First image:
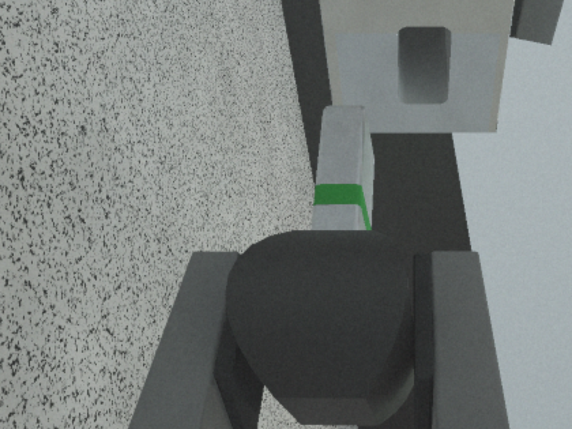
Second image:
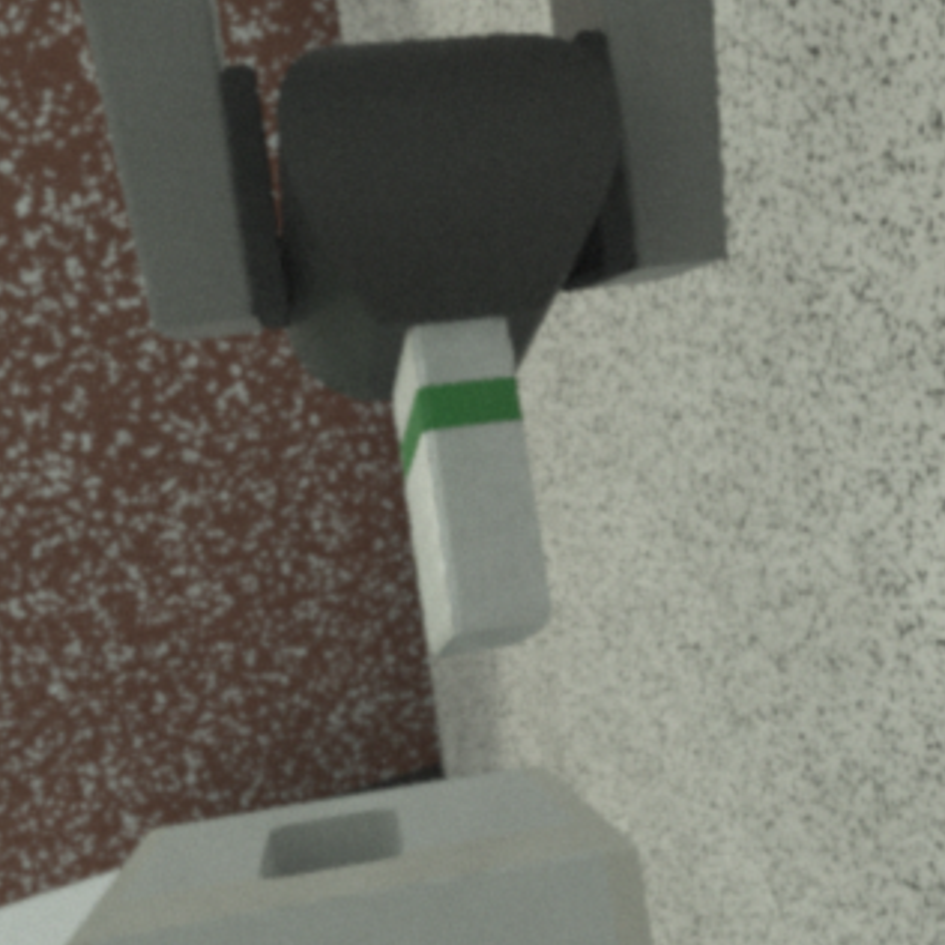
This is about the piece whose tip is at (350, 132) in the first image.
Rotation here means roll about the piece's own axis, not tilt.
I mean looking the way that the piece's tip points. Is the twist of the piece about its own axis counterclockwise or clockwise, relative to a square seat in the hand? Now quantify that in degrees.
Counterclockwise, 2 degrees
